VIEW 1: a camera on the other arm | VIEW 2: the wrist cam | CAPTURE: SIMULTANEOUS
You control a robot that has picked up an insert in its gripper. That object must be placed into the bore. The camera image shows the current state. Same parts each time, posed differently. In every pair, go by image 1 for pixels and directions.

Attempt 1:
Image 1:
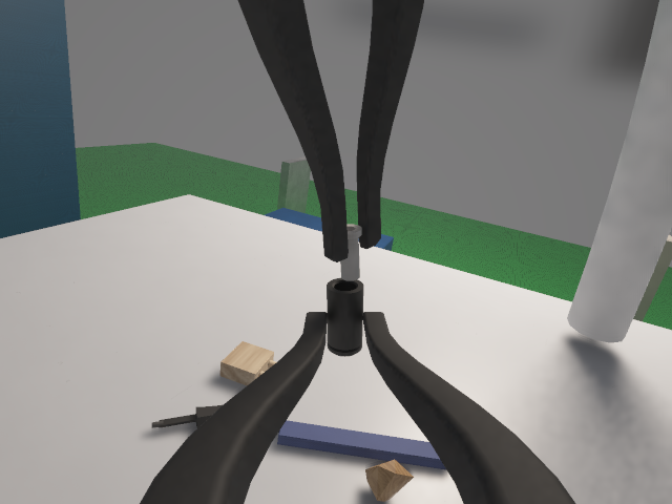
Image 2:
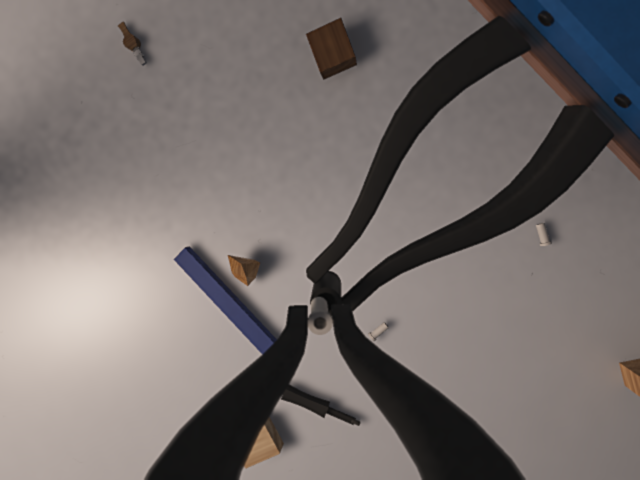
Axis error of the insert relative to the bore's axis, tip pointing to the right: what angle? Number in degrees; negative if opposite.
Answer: 3
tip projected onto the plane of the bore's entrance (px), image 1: (350, 283)

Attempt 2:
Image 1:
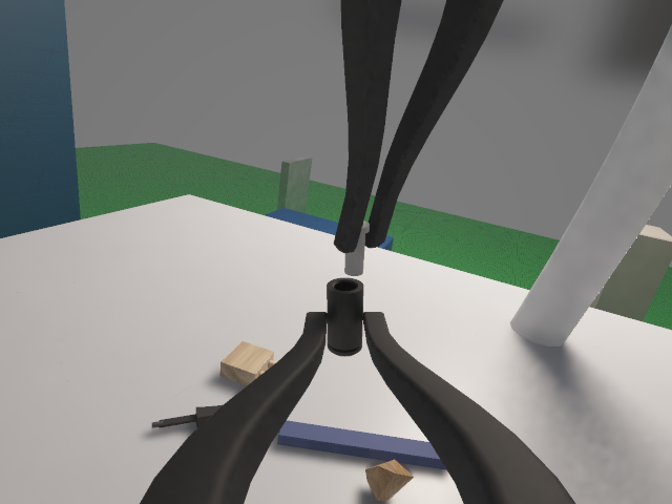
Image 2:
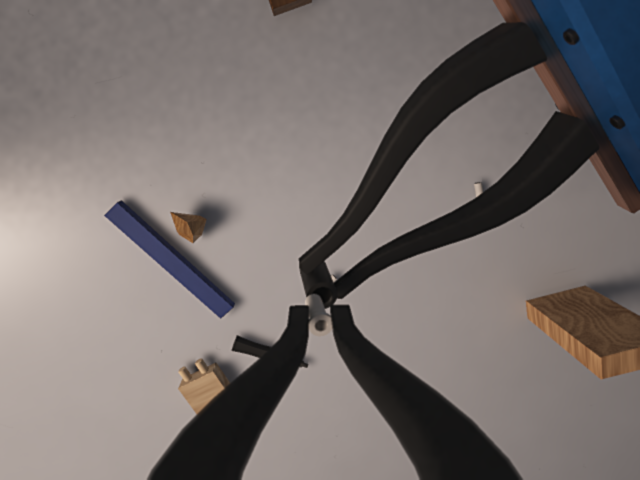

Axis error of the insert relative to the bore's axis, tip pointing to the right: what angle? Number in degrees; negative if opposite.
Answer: -2
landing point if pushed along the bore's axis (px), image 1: (353, 281)

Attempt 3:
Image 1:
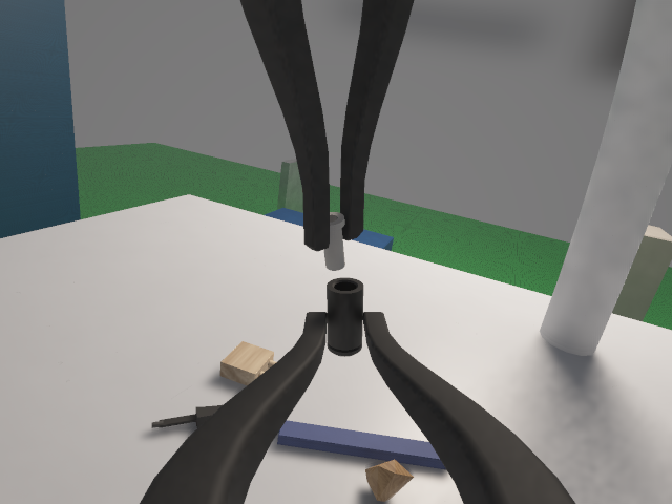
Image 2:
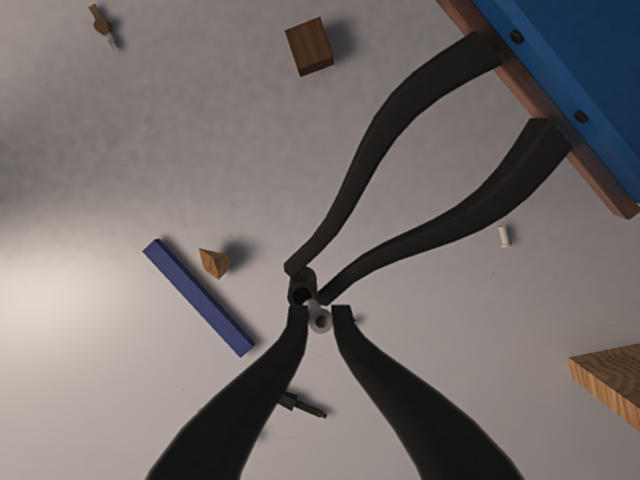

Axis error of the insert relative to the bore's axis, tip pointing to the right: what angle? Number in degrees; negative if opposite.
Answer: 5
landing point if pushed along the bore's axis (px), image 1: (335, 287)

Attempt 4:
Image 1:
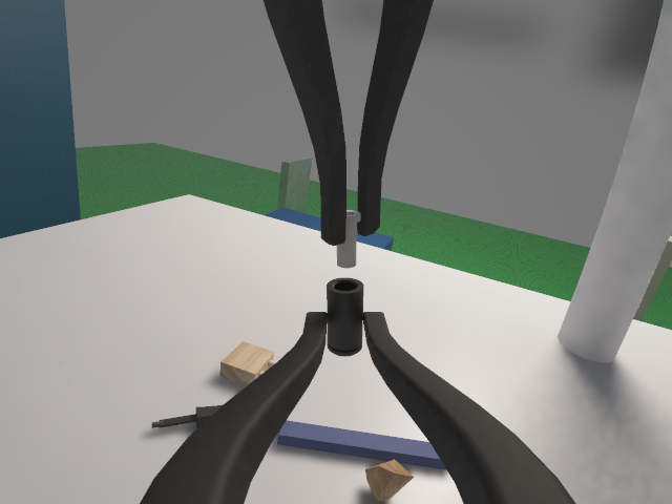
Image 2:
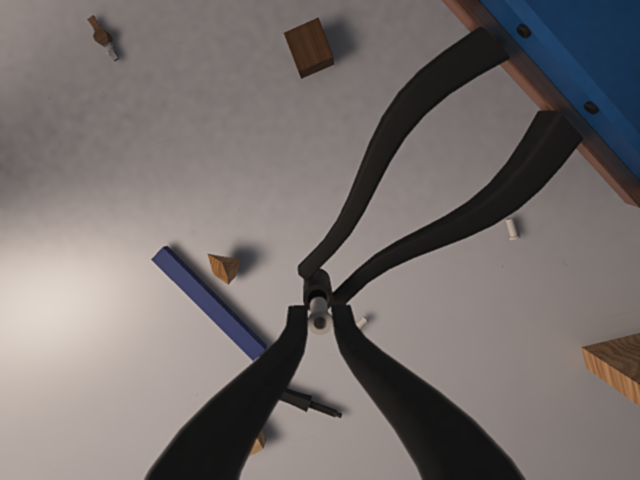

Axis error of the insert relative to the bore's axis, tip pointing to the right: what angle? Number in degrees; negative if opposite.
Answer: 0
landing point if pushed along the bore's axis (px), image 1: (346, 285)

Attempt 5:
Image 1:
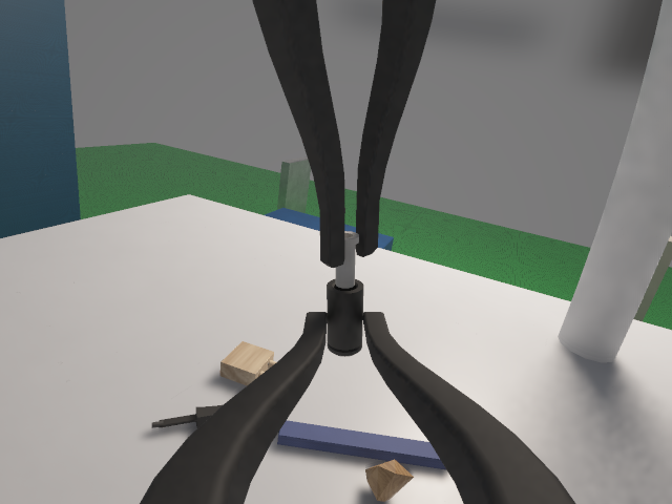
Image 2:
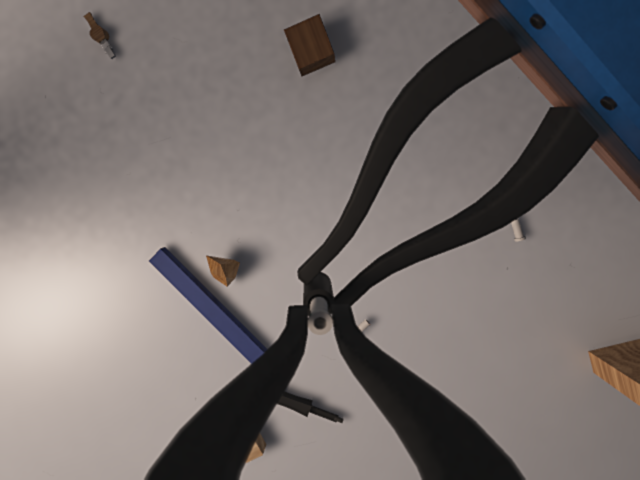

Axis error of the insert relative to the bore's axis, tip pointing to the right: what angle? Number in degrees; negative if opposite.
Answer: 0
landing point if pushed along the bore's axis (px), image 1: (345, 285)

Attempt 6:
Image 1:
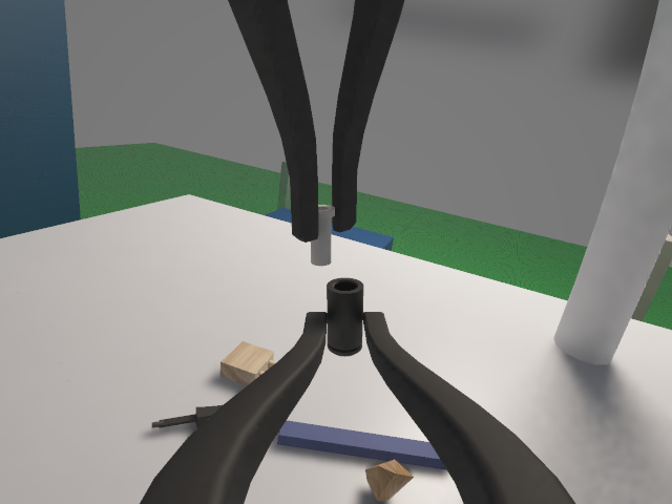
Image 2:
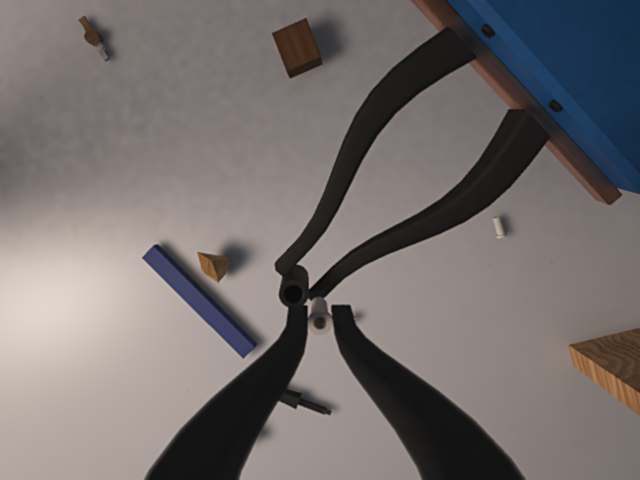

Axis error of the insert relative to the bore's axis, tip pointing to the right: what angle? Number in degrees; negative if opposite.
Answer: 0
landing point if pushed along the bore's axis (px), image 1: (321, 294)
